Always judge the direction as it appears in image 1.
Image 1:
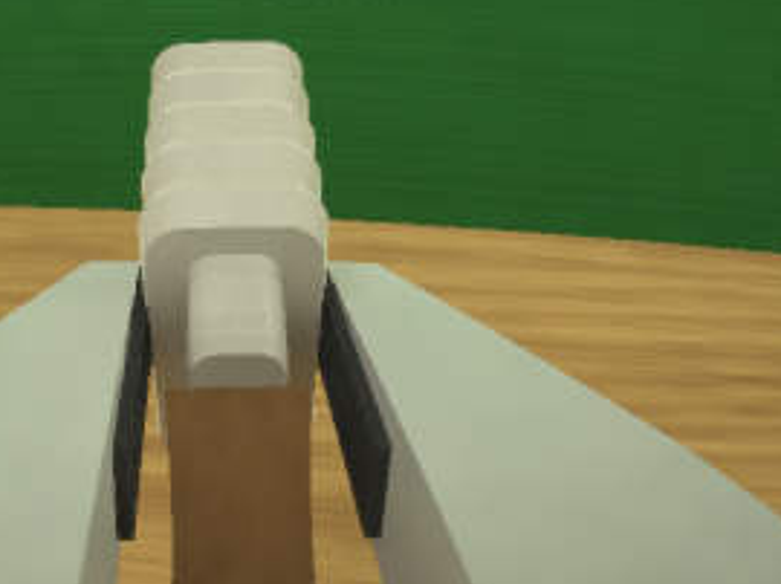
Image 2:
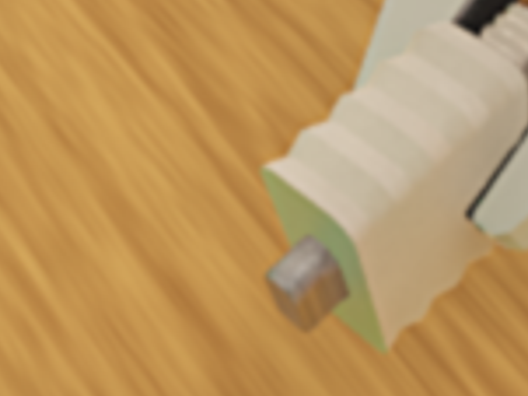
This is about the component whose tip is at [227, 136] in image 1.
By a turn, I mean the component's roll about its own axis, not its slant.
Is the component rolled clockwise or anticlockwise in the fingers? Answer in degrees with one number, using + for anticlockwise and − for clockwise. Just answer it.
2
